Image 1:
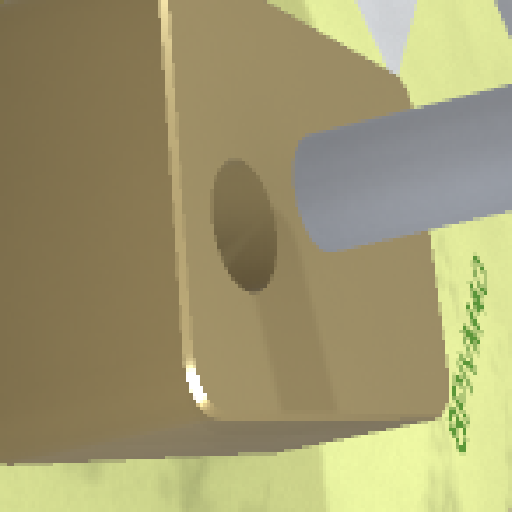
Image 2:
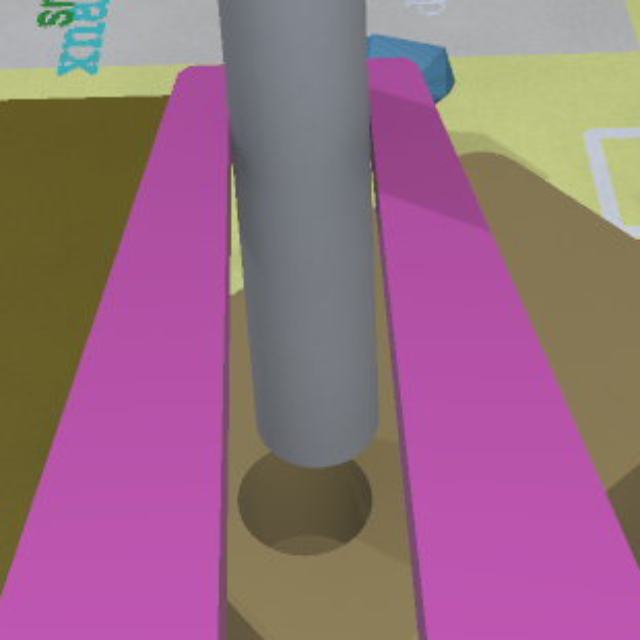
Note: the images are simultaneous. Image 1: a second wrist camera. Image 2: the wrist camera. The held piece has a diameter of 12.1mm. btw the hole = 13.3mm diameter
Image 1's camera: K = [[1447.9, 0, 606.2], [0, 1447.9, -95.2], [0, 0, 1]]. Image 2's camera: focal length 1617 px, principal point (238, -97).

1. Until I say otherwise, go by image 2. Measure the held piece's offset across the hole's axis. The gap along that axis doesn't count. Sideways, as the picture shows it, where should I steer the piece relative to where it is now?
Further left
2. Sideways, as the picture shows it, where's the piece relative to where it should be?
Too far right
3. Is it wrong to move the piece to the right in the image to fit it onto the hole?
Yes
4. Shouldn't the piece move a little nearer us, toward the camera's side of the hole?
Yes
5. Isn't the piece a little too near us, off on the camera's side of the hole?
No
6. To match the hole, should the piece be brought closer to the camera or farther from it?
Closer
